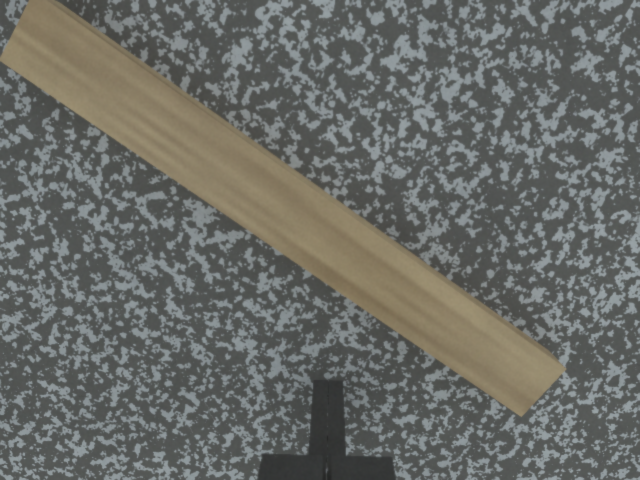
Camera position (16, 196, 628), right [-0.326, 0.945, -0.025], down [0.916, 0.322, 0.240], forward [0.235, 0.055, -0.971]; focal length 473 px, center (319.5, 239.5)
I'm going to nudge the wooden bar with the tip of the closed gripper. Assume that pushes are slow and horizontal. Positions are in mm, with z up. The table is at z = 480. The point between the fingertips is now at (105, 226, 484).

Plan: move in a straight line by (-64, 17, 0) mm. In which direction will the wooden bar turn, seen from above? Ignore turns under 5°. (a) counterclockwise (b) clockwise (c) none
a

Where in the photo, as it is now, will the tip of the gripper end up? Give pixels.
(445, 252)

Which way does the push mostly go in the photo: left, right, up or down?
up

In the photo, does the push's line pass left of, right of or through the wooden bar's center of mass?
Right of it

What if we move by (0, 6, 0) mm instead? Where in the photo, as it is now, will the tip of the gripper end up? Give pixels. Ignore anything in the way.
(345, 412)

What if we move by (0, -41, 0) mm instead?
(212, 370)
